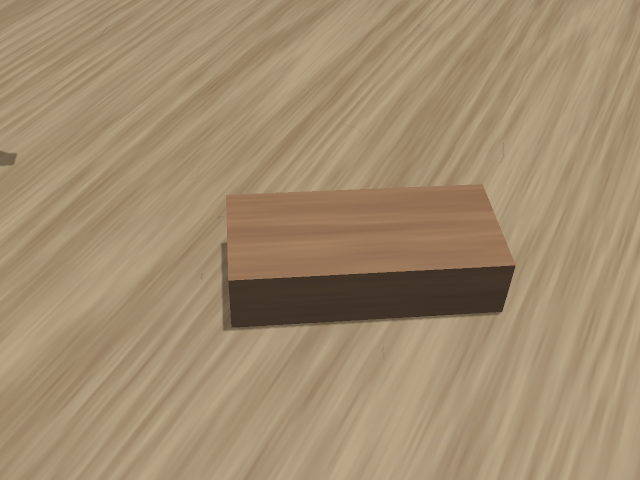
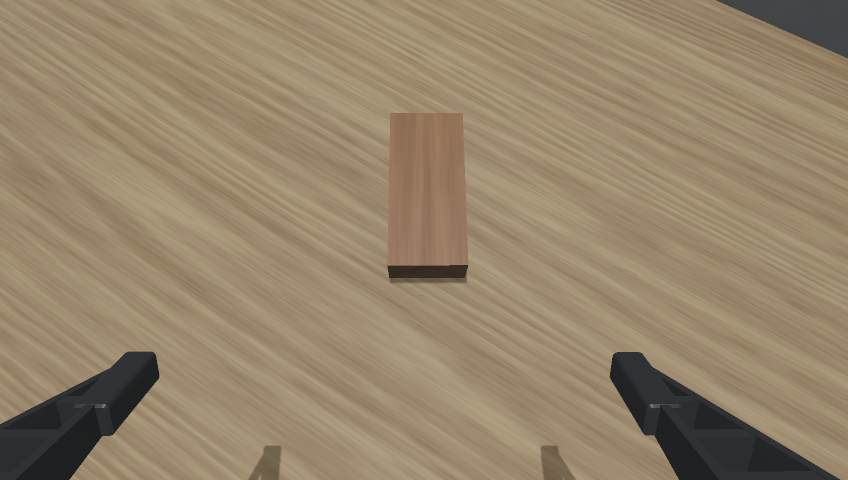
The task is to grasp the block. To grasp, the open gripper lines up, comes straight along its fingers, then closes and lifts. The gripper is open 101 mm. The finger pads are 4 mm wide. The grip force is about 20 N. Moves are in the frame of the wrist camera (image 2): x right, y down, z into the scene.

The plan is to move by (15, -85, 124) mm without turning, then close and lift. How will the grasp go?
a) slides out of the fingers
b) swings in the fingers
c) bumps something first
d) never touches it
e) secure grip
d
